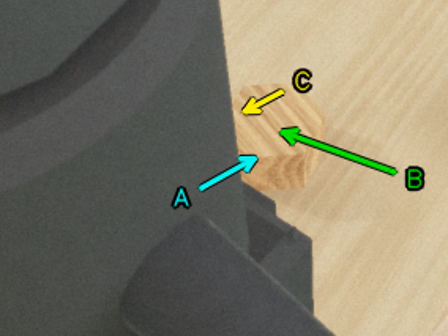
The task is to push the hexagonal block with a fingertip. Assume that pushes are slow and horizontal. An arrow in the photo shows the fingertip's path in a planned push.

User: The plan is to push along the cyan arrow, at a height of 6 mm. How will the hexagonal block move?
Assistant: It slides along with almost no turn.
